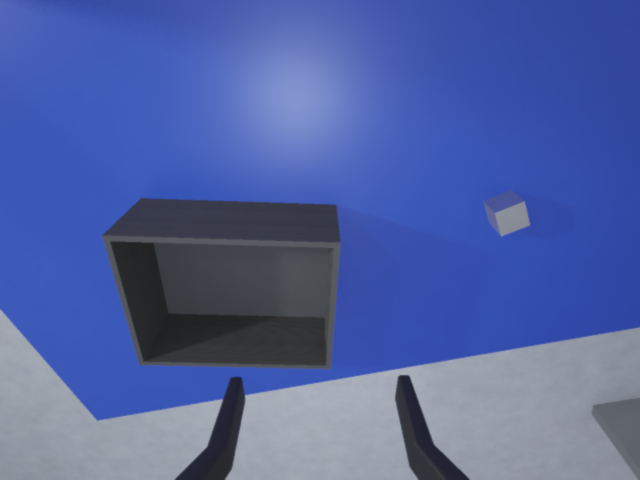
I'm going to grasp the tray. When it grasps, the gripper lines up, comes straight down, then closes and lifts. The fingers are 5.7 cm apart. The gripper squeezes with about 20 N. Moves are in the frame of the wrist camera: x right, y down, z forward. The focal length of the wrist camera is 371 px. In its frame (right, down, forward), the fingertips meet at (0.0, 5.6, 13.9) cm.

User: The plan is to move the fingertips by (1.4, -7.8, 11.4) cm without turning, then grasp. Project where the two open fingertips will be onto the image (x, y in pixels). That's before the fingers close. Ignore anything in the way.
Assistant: (298, 207) and (381, 206)

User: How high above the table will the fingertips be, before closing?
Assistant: 2.7 cm

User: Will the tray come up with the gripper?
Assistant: No

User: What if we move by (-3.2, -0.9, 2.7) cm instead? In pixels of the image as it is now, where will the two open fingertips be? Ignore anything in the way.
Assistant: (185, 343) and (312, 342)

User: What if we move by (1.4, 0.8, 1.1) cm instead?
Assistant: (285, 397) and (426, 395)

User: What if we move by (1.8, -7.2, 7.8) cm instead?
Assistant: (302, 212) and (399, 211)

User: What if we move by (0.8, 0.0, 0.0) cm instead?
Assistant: (264, 389) and (416, 387)

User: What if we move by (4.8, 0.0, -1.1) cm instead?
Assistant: (375, 402) and (540, 400)

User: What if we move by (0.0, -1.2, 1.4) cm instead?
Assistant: (251, 346) and (389, 344)

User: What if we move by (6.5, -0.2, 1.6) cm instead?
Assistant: (408, 369) and (544, 368)

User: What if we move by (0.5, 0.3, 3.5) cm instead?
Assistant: (269, 365) and (390, 364)
